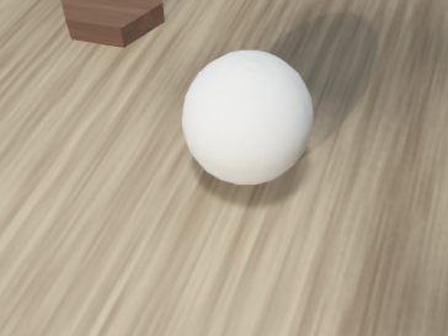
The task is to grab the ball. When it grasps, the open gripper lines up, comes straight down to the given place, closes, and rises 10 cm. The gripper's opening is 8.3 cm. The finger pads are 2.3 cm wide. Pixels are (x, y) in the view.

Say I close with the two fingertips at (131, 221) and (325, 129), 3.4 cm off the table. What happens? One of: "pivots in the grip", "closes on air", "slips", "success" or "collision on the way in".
collision on the way in
